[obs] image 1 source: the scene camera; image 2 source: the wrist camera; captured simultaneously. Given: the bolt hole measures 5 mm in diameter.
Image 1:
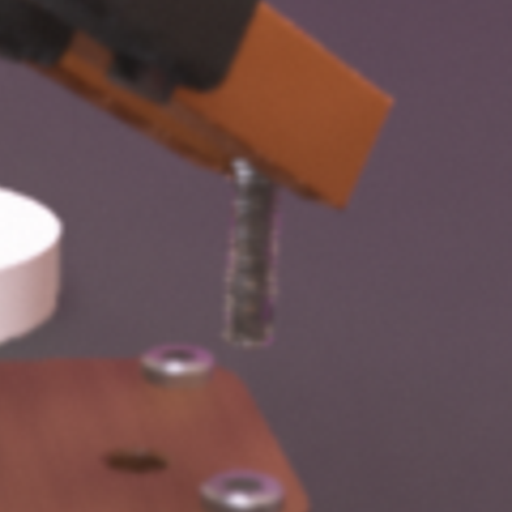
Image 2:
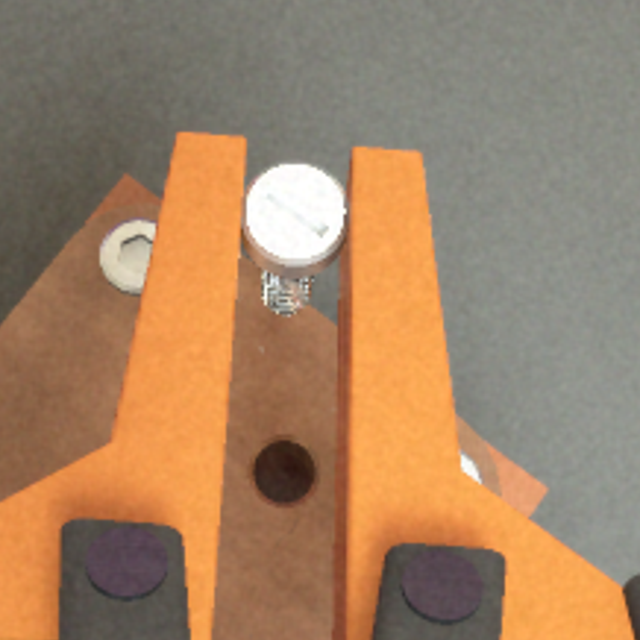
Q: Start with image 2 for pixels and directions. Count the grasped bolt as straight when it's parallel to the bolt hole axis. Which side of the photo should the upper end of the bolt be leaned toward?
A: The right.
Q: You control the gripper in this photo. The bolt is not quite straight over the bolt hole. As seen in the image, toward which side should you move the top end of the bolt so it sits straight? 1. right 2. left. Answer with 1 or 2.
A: 1
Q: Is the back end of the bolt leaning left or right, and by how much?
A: Left, 2°
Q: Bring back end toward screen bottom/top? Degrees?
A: Toward screen bottom, 2°
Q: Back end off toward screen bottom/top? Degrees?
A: Toward screen top, 2°
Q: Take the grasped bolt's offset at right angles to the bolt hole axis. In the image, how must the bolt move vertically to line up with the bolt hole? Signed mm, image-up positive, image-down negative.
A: -13.0 mm
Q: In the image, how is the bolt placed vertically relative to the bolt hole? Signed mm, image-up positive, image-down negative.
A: +13.0 mm
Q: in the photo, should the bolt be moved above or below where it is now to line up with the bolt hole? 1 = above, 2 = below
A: 2
